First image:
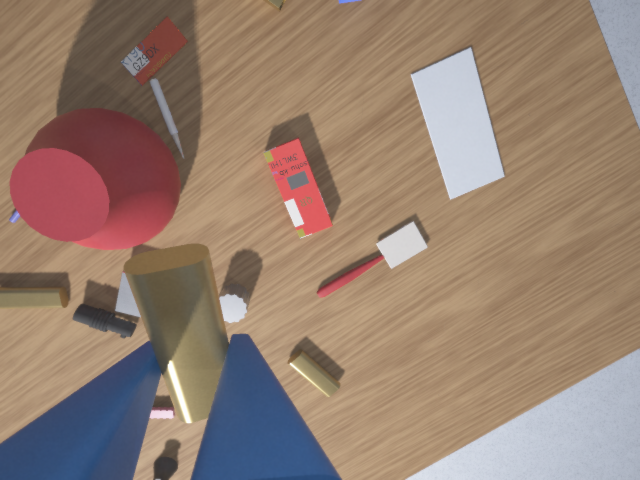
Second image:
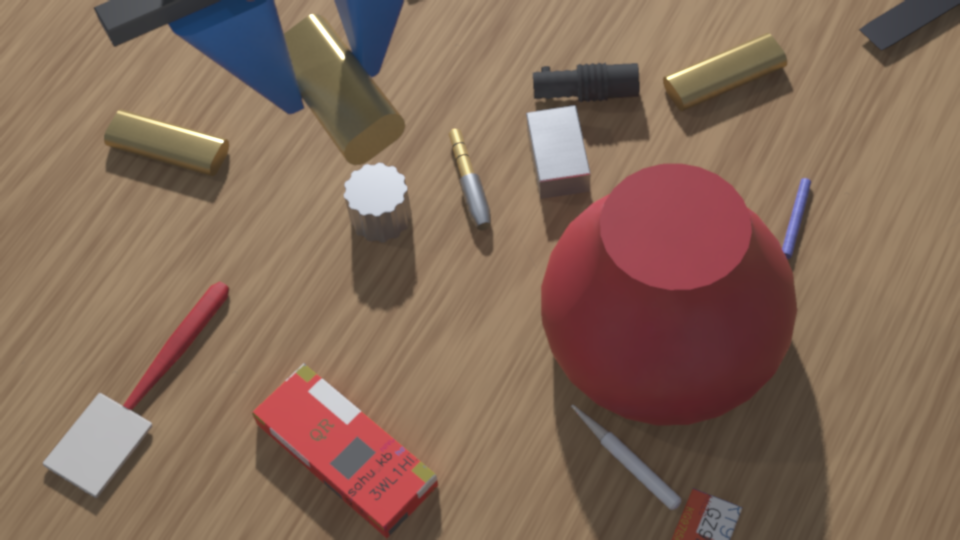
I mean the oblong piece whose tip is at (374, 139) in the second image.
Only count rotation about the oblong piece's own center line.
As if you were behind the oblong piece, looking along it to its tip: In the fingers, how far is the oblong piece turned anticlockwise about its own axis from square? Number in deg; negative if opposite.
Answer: -16

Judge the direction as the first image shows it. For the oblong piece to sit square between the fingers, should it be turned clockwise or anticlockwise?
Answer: Clockwise

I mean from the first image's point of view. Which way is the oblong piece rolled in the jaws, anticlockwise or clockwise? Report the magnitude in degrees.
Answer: Anticlockwise, 16°
